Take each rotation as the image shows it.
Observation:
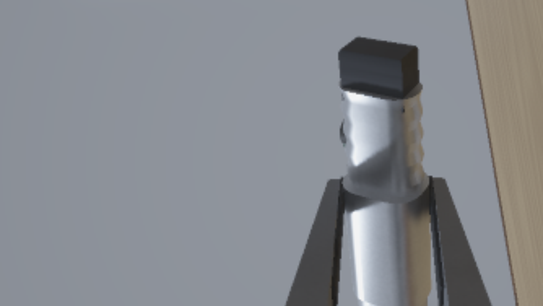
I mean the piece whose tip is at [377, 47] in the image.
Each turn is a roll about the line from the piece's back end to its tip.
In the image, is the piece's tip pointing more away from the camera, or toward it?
Toward

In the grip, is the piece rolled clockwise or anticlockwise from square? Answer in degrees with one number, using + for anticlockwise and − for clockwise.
-27.7

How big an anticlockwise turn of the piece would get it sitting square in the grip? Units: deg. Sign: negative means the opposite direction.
27.7
